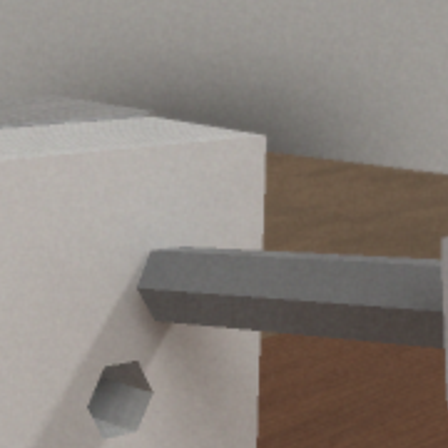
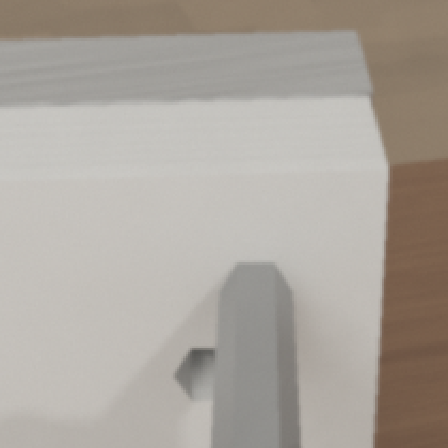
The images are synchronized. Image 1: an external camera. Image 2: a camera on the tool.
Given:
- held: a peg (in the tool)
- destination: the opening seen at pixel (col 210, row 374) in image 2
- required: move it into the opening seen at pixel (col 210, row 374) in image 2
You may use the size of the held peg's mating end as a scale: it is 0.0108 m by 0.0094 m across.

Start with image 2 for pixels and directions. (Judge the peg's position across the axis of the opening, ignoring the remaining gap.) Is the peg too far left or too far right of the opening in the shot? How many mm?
Right, 7.7 mm
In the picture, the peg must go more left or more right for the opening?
More left
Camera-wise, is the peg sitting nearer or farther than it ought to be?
nearer
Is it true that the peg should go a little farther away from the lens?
Yes
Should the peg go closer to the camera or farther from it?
Farther
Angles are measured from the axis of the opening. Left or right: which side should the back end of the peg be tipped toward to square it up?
Right
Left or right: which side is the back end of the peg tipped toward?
Left
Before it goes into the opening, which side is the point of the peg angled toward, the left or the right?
It's angled toward the right.
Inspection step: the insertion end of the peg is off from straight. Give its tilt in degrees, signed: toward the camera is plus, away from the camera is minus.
-7.5°
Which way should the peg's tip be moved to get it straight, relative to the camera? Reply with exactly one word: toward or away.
toward
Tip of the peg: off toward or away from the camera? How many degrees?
Away, 7.5°
